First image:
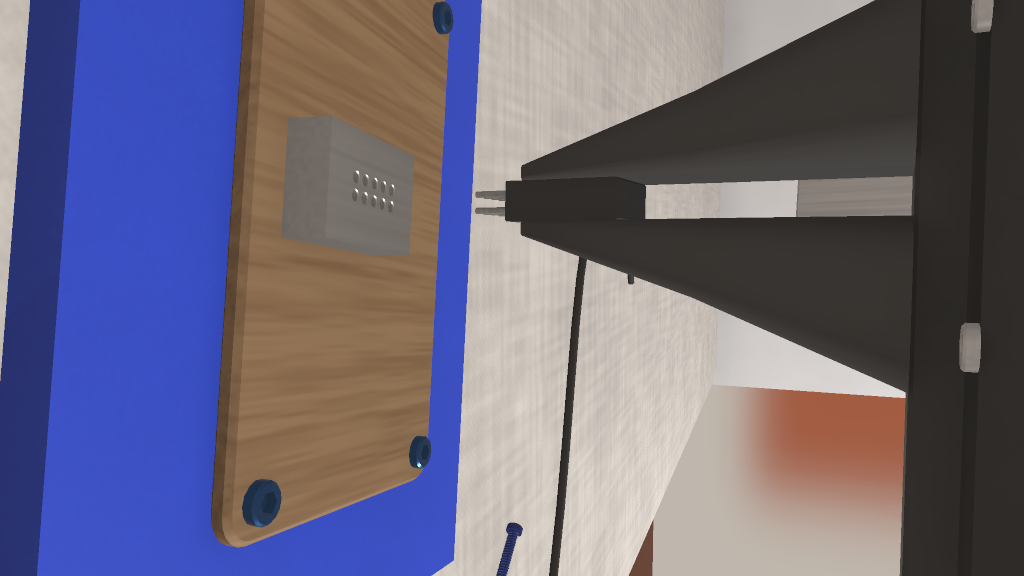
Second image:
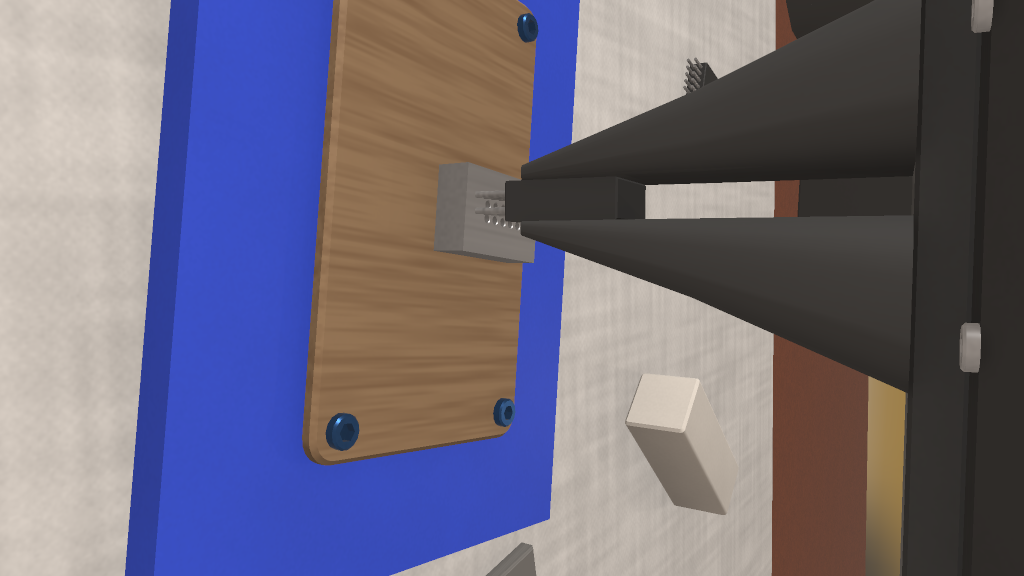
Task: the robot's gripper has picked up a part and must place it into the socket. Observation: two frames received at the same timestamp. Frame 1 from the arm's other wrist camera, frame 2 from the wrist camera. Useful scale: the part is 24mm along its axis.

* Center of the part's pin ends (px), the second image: (491, 204)
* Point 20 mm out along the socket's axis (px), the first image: (504, 190)

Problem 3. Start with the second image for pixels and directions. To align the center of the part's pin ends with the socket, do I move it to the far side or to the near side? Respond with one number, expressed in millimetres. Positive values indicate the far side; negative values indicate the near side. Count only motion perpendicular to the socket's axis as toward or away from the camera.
19
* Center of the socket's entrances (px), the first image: (374, 192)

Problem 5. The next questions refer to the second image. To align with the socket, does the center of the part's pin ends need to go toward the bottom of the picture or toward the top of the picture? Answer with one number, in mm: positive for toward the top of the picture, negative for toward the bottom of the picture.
-2

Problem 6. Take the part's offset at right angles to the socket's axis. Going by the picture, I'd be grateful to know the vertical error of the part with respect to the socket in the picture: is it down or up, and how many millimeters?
Up, 2 mm

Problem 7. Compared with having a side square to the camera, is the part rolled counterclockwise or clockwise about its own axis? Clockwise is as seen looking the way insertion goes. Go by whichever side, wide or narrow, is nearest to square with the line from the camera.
Clockwise
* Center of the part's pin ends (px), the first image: (492, 204)

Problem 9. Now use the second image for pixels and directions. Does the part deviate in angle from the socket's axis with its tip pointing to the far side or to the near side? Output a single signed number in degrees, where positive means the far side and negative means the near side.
-7

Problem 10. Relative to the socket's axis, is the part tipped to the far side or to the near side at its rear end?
Far side
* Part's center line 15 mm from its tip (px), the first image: (578, 202)
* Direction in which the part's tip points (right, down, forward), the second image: [-0.89, -0.03, 0.46]
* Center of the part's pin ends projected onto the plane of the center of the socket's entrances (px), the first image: (431, 205)
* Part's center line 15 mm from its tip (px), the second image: (577, 202)
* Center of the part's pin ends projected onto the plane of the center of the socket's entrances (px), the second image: (440, 206)

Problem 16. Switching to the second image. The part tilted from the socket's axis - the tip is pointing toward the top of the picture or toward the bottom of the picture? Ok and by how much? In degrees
1° up

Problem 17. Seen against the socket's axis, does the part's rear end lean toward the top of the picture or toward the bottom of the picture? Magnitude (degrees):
1° down
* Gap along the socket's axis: 11 mm
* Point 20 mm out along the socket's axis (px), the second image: (596, 212)
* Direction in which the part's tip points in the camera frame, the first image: [-0.89, -0.03, 0.46]
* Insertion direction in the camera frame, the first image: [-0.94, -0.03, 0.34]

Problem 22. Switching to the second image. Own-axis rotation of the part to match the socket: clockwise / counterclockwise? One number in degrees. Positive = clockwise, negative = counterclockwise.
6

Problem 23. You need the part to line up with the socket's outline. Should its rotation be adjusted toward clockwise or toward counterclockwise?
It should be adjusted toward clockwise.
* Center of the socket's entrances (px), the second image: (503, 215)
